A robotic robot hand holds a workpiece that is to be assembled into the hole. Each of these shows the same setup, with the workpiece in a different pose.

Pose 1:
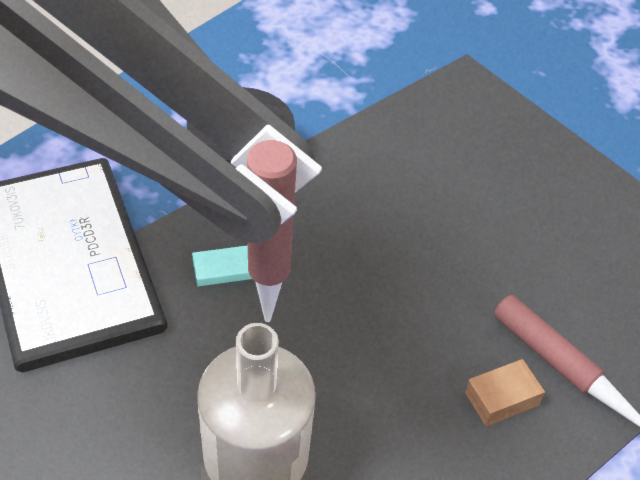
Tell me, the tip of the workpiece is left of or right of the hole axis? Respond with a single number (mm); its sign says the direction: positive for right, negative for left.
+3
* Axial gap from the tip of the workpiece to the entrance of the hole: 1 mm

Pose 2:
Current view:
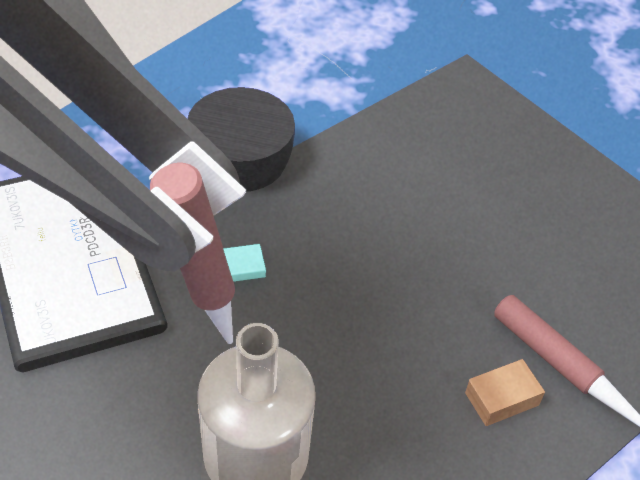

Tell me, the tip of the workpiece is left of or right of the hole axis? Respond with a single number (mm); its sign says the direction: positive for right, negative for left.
-8
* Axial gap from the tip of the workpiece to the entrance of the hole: 8 mm

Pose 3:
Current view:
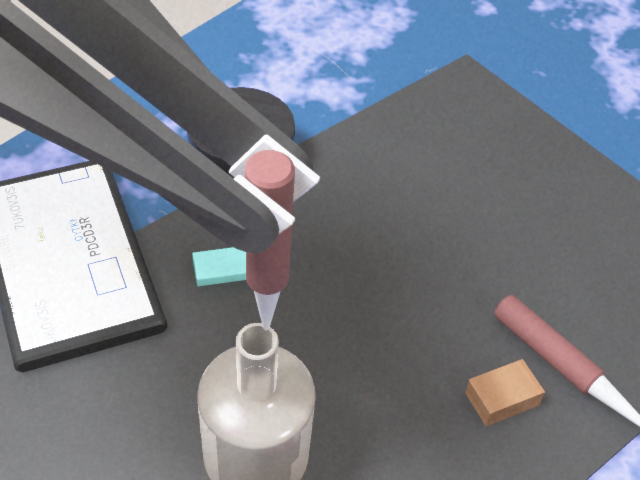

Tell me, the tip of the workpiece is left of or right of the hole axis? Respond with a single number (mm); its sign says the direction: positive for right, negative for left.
+3
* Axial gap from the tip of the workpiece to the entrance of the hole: 0 mm

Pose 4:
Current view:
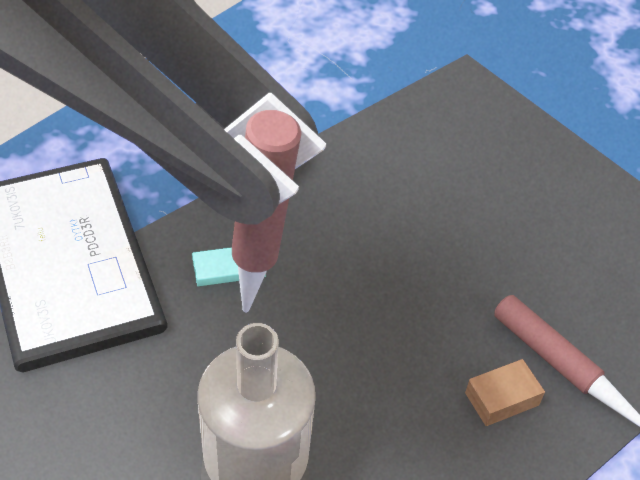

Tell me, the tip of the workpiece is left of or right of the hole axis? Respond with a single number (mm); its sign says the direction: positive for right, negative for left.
-3
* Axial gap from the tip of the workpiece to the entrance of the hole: 25 mm

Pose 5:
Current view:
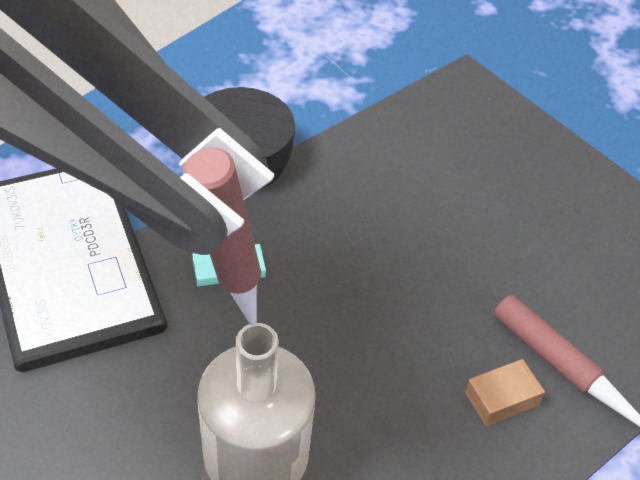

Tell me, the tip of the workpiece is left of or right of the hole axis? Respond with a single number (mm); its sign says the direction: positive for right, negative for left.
-1
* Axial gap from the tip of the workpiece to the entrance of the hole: 9 mm

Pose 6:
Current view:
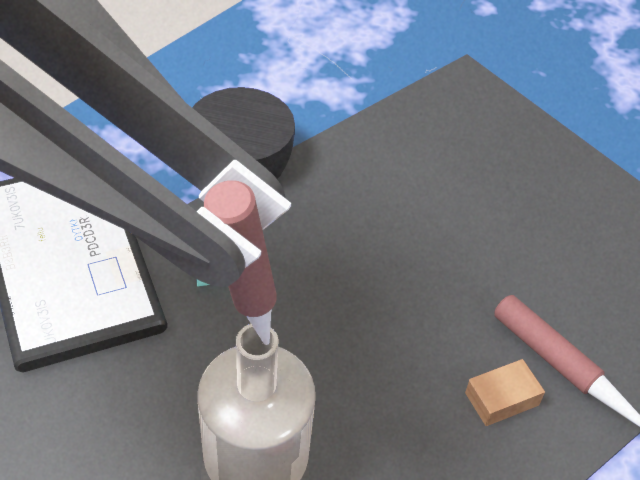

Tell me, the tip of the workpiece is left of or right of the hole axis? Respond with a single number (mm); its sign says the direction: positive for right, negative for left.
+3
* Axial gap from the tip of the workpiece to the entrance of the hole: 3 mm

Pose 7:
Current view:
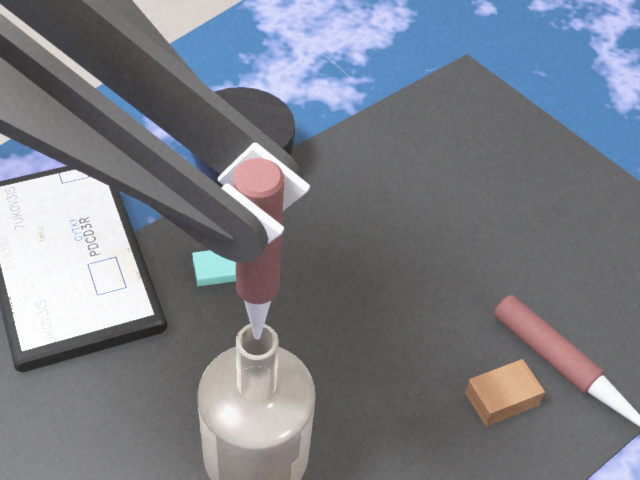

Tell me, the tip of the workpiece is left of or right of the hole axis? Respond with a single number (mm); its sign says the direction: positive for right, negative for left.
0
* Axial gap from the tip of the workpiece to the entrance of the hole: 2 mm

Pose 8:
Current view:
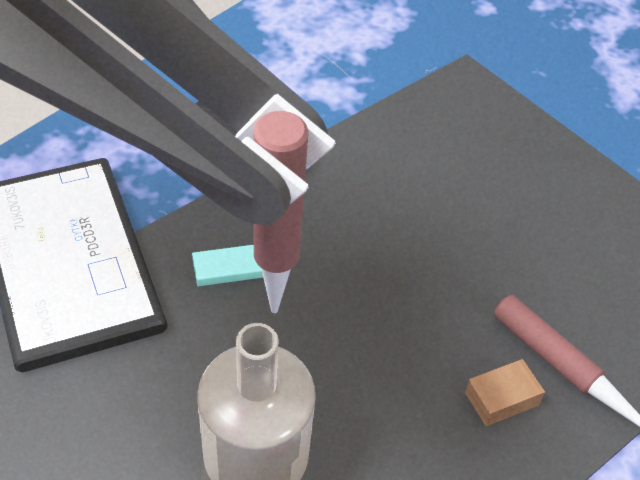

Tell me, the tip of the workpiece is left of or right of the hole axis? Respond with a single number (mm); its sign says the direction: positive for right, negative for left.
+5
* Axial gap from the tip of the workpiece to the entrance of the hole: 23 mm
